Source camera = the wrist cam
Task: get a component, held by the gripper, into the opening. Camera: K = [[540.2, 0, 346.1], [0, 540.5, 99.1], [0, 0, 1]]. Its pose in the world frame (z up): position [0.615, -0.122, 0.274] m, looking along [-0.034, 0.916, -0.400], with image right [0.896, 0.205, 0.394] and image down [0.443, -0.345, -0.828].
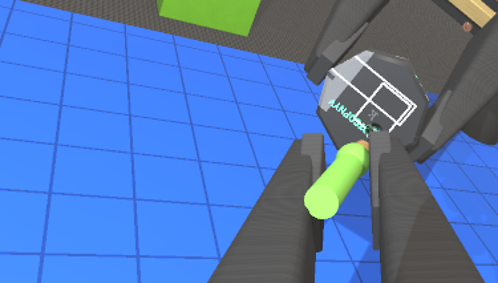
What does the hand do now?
Tilt the component's rear end 6 degrees right, pivoting on its tip. Shift the component 2.1 mm right. Then push it straight in.
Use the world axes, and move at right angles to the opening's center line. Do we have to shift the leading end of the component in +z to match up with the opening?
Yes
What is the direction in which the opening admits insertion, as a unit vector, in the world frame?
[0.00, 0.98, -0.21]
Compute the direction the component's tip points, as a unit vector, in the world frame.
[0.09, 0.98, -0.16]
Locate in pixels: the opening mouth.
(374, 131)
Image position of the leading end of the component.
(362, 148)
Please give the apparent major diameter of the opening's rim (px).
18 px
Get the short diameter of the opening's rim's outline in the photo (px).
18 px
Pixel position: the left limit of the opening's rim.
(365, 131)
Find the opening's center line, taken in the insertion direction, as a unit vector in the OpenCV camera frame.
[0.12, -0.16, 0.98]
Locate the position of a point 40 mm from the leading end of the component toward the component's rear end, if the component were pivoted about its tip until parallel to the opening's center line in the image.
(347, 190)
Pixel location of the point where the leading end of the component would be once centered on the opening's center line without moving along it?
(368, 149)
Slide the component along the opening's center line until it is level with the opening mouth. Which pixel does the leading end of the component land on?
(368, 131)
